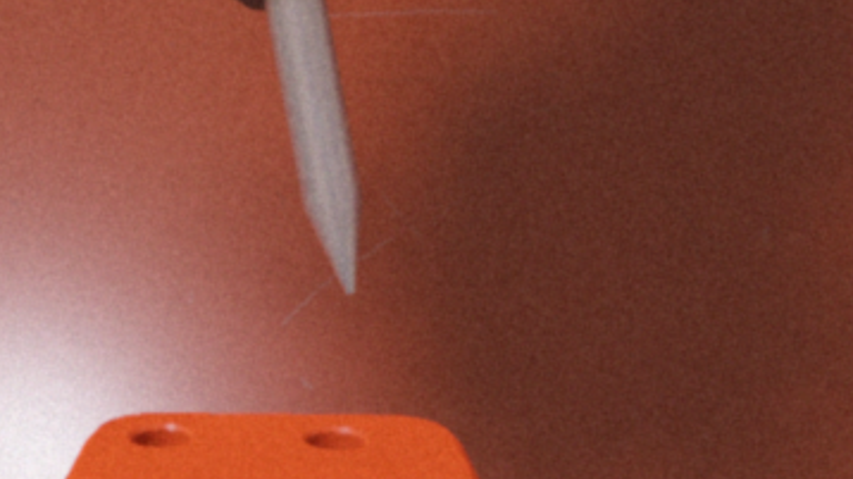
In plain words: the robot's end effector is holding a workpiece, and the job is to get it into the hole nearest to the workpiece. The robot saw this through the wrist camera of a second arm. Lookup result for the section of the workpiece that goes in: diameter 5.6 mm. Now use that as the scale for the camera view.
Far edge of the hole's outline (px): (336, 428)

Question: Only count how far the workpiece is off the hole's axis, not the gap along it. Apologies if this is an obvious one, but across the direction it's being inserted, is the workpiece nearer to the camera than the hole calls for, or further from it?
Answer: further
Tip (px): (350, 293)

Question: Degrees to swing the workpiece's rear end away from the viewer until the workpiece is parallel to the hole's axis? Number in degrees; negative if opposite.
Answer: -17
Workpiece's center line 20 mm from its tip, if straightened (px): (362, 59)
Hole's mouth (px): (335, 438)

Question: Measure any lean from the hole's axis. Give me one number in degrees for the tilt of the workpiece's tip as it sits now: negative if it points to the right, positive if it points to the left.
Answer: -14°

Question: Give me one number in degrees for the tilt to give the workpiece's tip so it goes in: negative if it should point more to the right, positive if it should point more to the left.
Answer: +14°
